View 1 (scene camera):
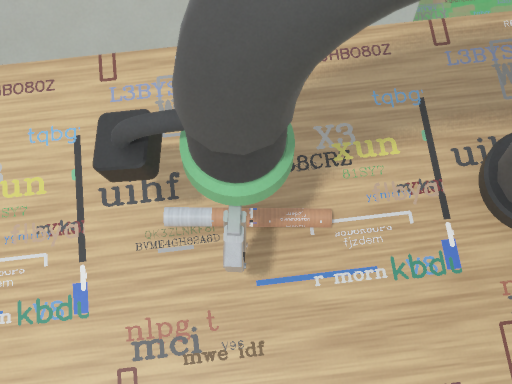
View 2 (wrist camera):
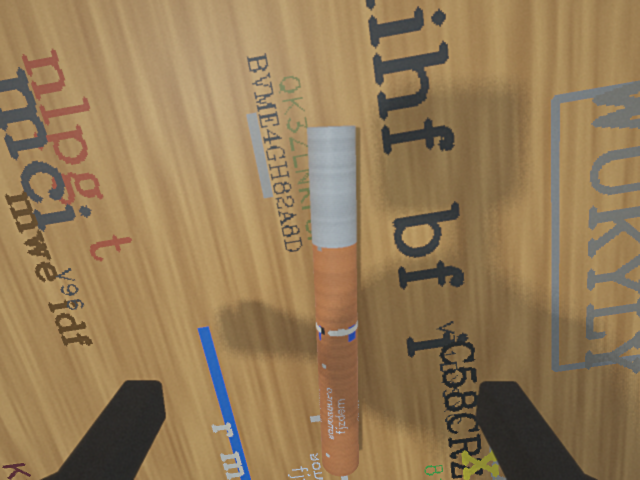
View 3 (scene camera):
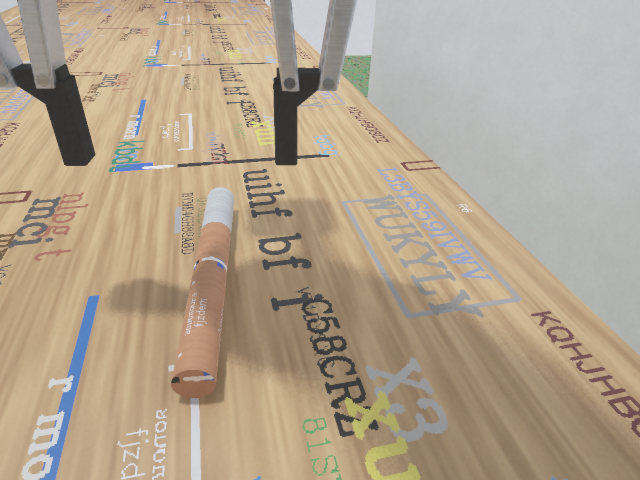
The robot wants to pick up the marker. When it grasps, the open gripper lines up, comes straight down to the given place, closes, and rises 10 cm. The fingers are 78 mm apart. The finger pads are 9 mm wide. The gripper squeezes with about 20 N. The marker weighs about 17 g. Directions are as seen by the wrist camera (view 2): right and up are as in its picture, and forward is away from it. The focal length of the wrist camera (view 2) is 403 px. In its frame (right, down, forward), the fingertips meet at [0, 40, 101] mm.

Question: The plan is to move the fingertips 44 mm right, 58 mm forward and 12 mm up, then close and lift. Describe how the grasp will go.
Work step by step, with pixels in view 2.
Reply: Open fingertips: [333, 311] and [531, 312]
Their height above the table: 4 mm
Way in: a finger hits the marker at [333, 315].
Answer: A finger hits the marker on the way in.

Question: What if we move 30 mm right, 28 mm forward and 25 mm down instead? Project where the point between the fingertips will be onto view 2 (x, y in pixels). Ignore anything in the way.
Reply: [414, 443]

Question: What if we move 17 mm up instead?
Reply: [320, 330]
